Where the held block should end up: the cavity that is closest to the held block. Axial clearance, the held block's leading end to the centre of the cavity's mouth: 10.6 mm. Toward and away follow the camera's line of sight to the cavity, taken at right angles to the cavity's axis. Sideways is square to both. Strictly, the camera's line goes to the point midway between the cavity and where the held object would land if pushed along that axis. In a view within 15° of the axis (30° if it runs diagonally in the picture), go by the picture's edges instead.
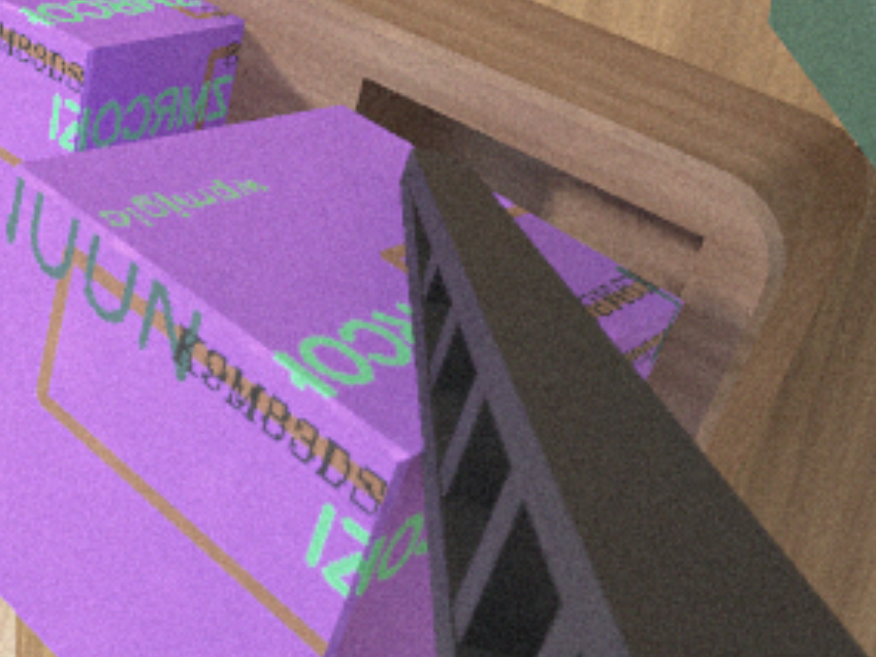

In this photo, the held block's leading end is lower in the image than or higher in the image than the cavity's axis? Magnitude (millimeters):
2.5 mm lower
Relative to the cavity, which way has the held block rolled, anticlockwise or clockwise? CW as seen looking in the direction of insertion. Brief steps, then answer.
Across its leading end, its midline runs from [299, 270] to [596, 474]
Matched to the cavity, that would run from [297, 275] to [598, 468]
So it's rolled about 2° clockwise
Answer: clockwise
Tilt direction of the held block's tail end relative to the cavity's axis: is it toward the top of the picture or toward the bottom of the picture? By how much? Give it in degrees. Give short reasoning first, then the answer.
Leading end at [435, 364]
30 mm back along its center line: [225, 466]
If it were straight, that would be at [239, 487]
The difference has a component of 25.3 px toward the top of the picture
At about 12.65 px/mm, that's 25.3 / 12.65 = 2.0 mm
Its tail end leans asin(2.0 / 30) = 4° that way, so its leading end points toward the bottom of the picture
Answer: 4° up
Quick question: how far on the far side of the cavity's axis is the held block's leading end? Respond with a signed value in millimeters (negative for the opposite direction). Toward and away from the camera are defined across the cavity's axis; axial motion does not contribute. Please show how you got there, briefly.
Leading end at [435, 364], cavity at [466, 317]
Gap along the axis ≈ 10.6 mm
Pushed straight in, it lands at [488, 331]
Its miss has a component of 11.7 px nearer to the camera
Scale that way ≈ 7.75 px/mm
Offset = 11.7 / 7.75 = 1.5 mm
Answer: -1.5
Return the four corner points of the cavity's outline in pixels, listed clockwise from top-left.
[363, 76], [705, 237], [568, 559], [286, 377]
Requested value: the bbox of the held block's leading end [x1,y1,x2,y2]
[257, 111, 678, 621]
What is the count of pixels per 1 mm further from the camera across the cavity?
7.7
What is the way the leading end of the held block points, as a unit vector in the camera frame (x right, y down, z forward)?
[0.64, -0.20, 0.74]
